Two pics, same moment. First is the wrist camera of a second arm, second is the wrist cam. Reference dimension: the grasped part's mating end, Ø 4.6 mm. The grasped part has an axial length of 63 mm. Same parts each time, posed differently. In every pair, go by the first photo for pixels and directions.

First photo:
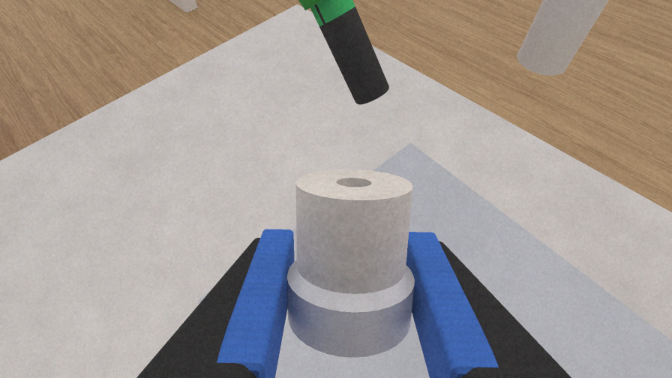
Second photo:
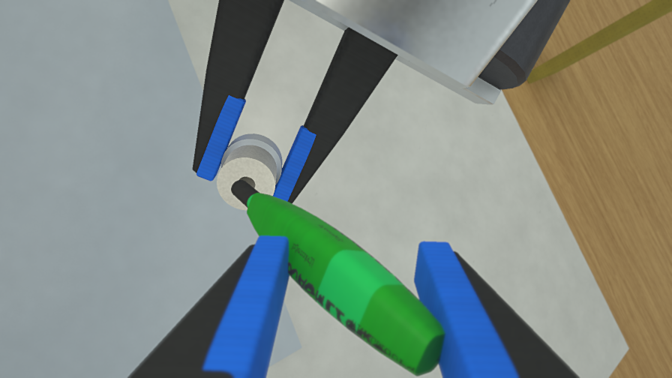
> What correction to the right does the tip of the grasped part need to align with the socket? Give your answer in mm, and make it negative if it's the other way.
-2

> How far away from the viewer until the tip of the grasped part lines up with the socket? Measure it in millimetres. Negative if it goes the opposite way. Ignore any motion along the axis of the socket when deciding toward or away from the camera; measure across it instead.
4

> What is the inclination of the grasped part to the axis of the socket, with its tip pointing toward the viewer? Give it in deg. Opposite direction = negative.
-15

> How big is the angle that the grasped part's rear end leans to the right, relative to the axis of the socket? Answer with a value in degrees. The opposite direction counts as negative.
-27
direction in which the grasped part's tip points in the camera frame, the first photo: [0.45, 0.78, 0.43]
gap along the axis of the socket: 12 mm

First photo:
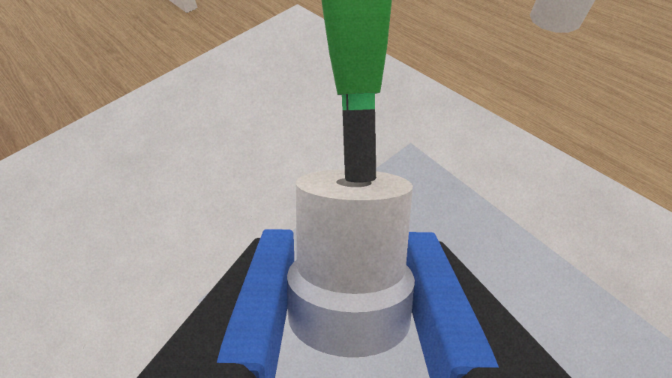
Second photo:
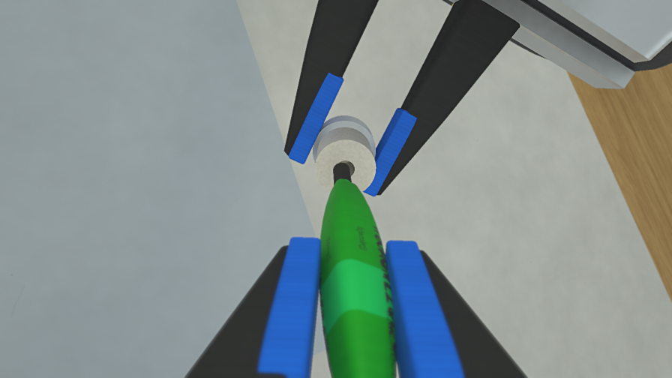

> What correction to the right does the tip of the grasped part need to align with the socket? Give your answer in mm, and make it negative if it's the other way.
-1

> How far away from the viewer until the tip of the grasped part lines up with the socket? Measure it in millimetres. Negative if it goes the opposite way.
-1

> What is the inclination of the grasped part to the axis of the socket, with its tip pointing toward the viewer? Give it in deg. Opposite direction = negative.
3

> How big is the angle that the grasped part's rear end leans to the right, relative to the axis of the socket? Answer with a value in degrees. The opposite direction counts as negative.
-4
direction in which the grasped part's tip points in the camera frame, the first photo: [0.04, 0.97, 0.23]
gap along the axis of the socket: 0 mm
